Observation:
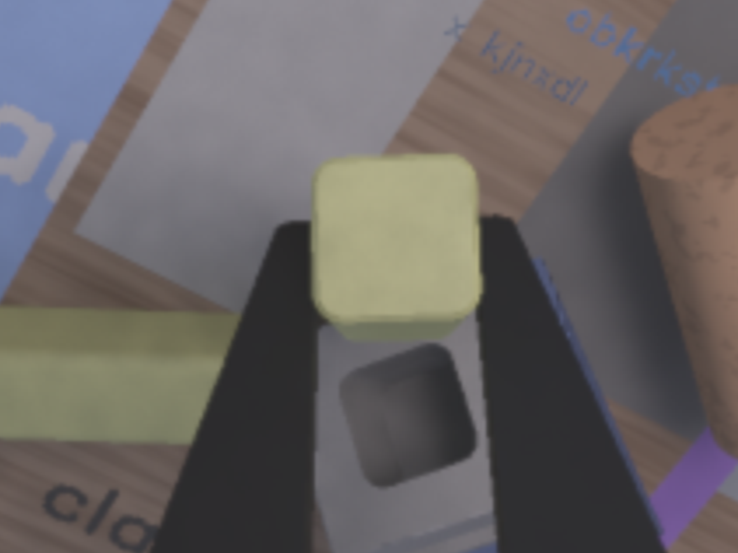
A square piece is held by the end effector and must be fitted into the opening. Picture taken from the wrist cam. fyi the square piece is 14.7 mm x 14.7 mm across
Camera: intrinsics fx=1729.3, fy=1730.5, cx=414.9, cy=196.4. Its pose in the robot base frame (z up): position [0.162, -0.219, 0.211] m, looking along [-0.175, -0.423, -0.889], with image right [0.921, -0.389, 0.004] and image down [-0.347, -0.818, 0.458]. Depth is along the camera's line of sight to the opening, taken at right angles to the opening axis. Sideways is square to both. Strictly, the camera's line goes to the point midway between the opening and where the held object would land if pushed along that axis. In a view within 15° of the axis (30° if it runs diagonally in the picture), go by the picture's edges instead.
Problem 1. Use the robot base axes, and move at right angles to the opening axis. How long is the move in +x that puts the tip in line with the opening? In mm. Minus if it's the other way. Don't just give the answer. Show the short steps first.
Move down in the image ≈ 14.7 mm, along [-0.65, -0.57, 0.50]
Move away from the camera ≈ -6.3 mm, along [-0.76, 0.49, -0.43]
x: 14.7 × -0.65 + -6.3 × -0.76 = -4.8 mm
=> -4.8

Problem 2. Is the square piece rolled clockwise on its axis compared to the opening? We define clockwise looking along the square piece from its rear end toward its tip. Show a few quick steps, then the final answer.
Across its tip, its midline runs from x=341, y=282 to x=451, y=279
Matched to the opening, that would run from x=344, y=298 to x=448, y=263
So it's rolled about 17° clockwise
=> Yes

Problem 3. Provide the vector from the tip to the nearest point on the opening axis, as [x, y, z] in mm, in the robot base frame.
[-4.9, -11.5, 10.0]

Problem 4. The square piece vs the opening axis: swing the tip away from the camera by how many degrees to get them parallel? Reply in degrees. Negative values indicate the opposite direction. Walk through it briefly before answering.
Tip at x=396, y=280
50 mm back along its center line: x=395, y=247
If it were straight, that would be at x=259, y=205
The difference has a component of 135.1 px towards the camera
At about 9.92 px/mm, that's 135.1 / 9.92 = 13.6 mm
Its rear end leans asin(13.6 / 50) = 16° that way, so its tip points away from the camera
=> -16

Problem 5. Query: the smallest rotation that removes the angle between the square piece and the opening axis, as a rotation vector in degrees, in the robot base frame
[-9, -10, 8]

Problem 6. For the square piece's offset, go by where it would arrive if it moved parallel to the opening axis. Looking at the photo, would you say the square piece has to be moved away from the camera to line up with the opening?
No
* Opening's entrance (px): x=407, y=415
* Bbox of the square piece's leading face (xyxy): [340, 224, 453, 338]
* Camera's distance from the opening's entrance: 21.6 cm
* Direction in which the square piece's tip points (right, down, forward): [-0.01, 0.11, 0.99]
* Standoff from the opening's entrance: 5.2 mm
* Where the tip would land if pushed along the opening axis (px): x=407, y=286
